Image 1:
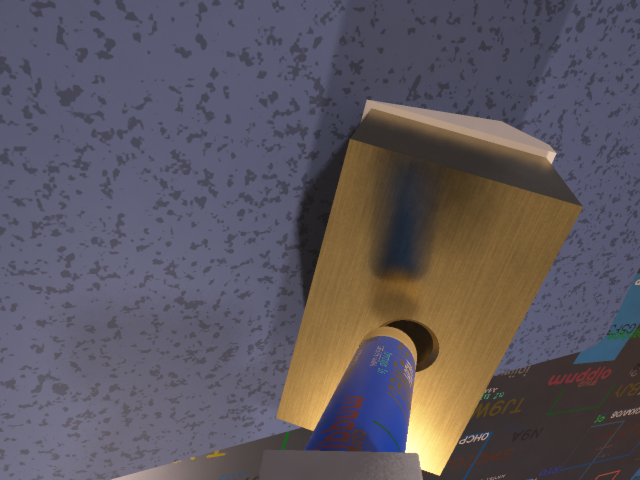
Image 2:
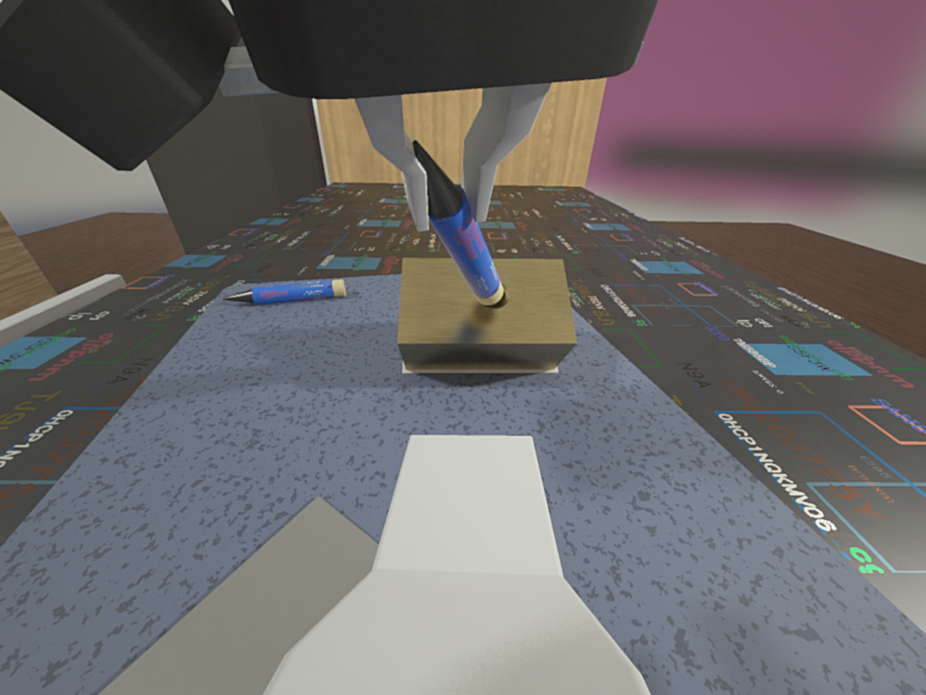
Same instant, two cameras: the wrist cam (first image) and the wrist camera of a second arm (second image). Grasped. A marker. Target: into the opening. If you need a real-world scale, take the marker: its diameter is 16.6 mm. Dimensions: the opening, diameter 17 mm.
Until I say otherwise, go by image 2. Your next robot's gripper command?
Tilt the marker's tail end 17° right and 11° to the far side, pivoting on its leading end. Shift the marker 2 mm right and 6 mm to the far side. Then push it straight in.
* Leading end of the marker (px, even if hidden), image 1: (387, 354)
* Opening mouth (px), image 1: (405, 346)
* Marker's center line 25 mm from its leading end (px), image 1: (377, 386)
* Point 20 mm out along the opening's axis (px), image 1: (400, 391)
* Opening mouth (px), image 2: (493, 294)
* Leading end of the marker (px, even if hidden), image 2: (489, 292)
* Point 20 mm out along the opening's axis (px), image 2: (497, 276)
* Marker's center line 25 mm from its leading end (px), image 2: (479, 272)
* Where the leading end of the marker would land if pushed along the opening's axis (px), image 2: (487, 302)
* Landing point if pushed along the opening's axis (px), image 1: (391, 331)
